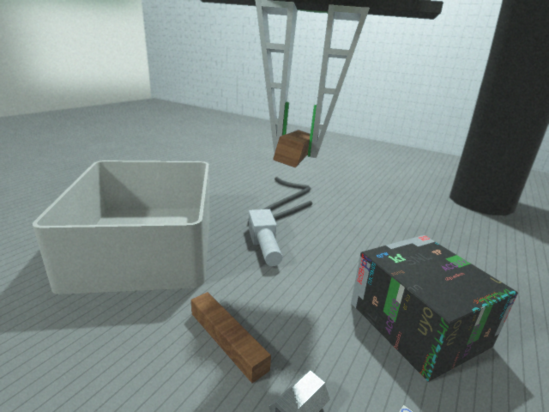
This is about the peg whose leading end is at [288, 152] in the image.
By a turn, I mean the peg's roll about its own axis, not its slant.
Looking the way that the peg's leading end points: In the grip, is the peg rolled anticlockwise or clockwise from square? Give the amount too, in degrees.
Anticlockwise, 11 deg
